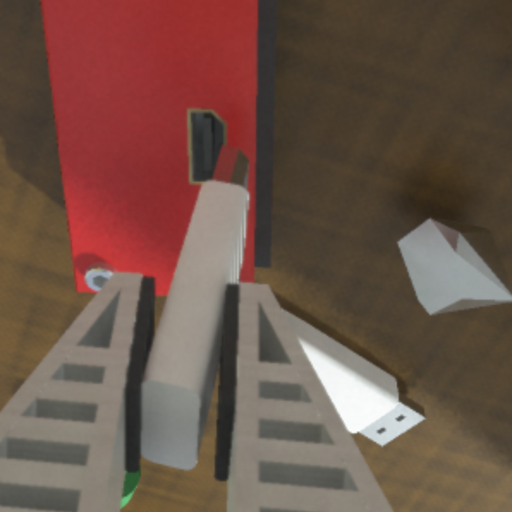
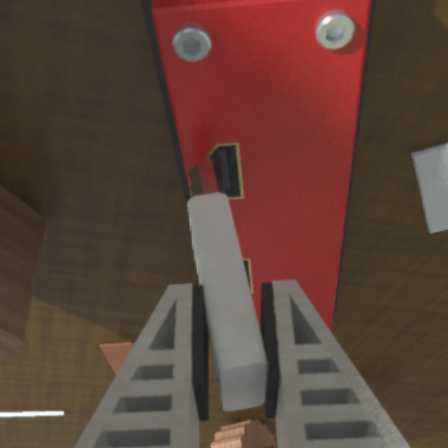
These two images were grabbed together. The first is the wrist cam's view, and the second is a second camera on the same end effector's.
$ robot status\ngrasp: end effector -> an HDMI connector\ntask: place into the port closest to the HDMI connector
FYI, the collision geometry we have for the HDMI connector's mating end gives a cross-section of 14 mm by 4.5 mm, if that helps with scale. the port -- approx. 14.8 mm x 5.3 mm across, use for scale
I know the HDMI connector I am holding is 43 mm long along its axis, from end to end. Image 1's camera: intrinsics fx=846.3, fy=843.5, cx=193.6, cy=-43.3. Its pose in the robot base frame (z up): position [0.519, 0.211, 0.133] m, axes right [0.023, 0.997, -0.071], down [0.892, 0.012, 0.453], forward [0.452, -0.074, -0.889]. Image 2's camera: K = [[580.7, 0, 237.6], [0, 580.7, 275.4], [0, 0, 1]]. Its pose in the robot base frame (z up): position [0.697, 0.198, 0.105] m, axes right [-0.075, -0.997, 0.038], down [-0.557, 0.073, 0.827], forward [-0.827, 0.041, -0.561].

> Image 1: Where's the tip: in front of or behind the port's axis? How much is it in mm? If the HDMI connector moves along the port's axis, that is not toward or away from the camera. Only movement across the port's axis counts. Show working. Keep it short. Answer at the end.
Image 1: tip at x=234, y=179, port at x=207, y=147
Image 2: tip at x=201, y=187, port at x=225, y=173
Let g be the gap along the axis, d the offset away from image 1's camera, and s the offset to the right in image 1
s ≈ 4.7 mm
In image 1 it looks 4.7 mm out along the axis: 0.64 g + 0.77 d - 0.02 s = 4.7
In image 2 it looks 2.6 mm out along the axis: 0.72 g - 0.7 d + 0.01 s = 2.6
Solving: g = 5.3 mm, d = 1.8 mm
So: 1.8 mm behind
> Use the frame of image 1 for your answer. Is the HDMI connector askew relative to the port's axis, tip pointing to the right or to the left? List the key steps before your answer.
Tip at x=234, y=179
30 mm back along its center line: x=193, y=334
If it were straight, that would be at x=227, y=337
The difference has a component of 34.3 px to the left
At about 7.65 px/mm, that's 34.3 / 7.65 = 4.5 mm
Its rear end leans asin(4.5 / 30) = 9° that way, so its tip points to the right
So: right
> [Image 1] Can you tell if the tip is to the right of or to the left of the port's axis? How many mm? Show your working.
Tip at x=234, y=179, port at x=207, y=147
Gap along the axis ≈ 5.3 mm
Pushed straight in, it lands at x=234, y=158
Its miss has a component of 27.9 px to the right
Scale that way ≈ 5.99 px/mm
Offset = 27.9 / 5.99 = 4.7 mm
So: 4.7 mm right
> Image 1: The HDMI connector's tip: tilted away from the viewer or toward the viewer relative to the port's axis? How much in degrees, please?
1° toward
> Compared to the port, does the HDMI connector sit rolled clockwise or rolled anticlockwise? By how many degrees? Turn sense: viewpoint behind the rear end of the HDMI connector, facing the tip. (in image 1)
4° clockwise
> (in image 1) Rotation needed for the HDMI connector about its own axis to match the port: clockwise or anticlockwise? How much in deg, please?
4° anticlockwise
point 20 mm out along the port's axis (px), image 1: x=199, y=237
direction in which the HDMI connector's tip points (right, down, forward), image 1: [0.22, -0.45, 0.86]
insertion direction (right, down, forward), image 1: [0.07, -0.45, 0.89]
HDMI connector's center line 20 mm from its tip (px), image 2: x=219, y=269
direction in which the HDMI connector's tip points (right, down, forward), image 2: [-0.19, -0.80, 0.57]
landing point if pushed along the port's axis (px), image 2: x=201, y=167
